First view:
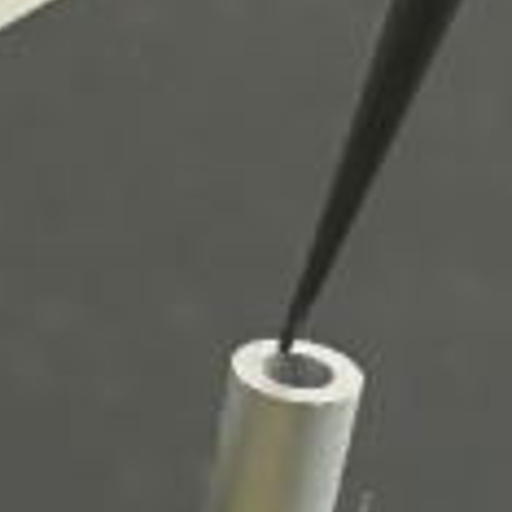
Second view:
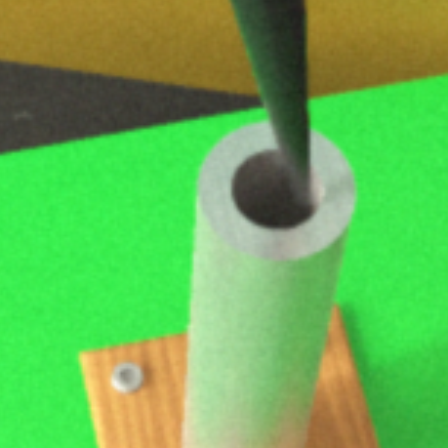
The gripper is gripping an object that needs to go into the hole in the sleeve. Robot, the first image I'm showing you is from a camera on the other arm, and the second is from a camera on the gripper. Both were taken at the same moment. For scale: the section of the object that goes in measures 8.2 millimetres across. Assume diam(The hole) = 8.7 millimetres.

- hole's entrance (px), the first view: x=297, y=370
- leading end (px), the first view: x=283, y=350
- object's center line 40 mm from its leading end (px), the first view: x=412, y=28
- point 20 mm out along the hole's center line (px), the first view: x=332, y=208
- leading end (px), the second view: x=303, y=198
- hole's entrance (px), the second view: x=276, y=189
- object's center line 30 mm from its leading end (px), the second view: x=272, y=22
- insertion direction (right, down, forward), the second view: [-0.01, 0.50, 0.86]
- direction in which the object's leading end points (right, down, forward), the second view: [0.15, 0.50, 0.85]
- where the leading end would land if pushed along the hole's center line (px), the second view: x=302, y=204
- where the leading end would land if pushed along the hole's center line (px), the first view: x=281, y=359
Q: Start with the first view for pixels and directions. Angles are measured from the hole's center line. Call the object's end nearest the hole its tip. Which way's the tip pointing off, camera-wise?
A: Away from the camera.
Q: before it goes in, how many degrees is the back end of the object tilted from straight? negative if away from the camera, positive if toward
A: +2°
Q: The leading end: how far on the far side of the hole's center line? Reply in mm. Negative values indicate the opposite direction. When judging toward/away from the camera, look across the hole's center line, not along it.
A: 2.0
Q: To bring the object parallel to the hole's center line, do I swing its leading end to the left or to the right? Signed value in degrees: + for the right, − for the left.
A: 9
